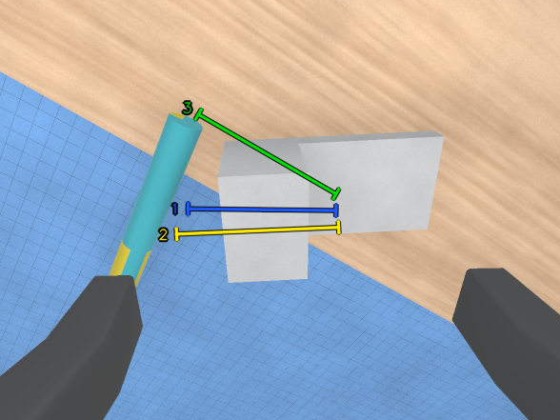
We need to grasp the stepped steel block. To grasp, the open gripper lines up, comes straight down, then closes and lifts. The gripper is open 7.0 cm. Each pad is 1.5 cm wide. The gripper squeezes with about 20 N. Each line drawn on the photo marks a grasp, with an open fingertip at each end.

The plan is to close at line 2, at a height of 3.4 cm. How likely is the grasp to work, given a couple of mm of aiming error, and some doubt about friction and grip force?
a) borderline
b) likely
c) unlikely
b
